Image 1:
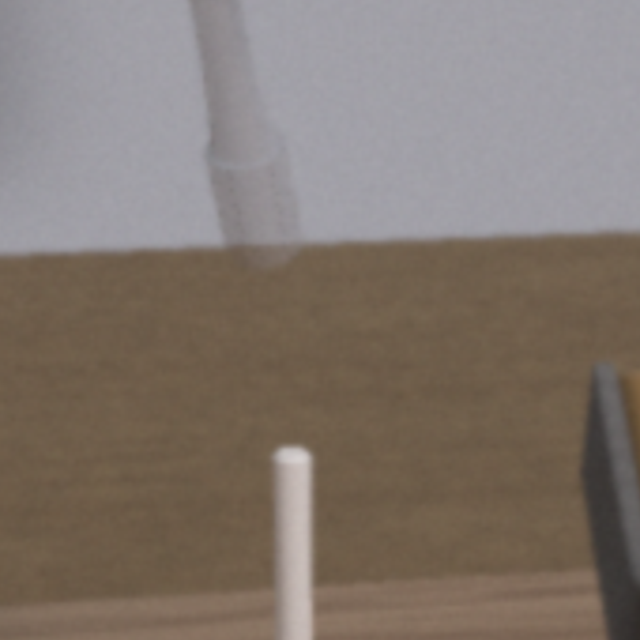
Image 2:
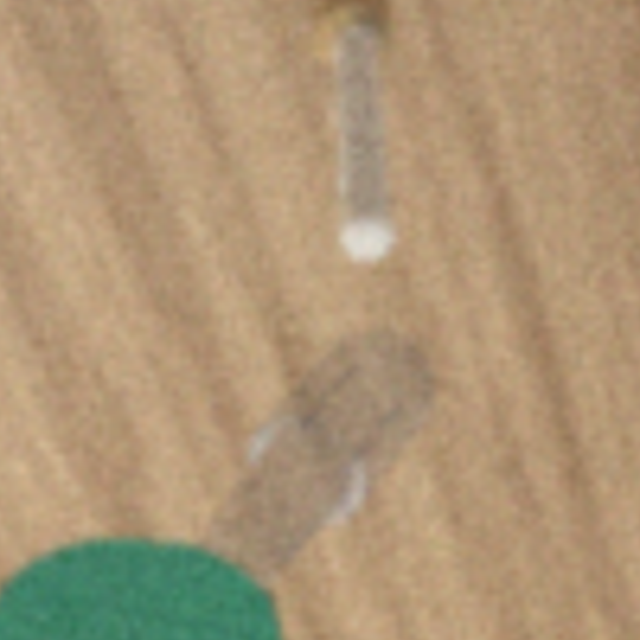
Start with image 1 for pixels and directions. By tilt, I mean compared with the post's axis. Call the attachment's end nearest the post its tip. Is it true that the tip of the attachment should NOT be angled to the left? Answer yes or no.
no
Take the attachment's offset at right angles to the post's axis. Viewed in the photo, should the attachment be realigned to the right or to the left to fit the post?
Right
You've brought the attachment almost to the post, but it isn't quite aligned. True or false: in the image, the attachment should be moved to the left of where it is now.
False
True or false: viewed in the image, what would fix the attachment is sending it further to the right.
True
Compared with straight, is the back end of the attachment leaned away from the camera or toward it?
Toward the camera
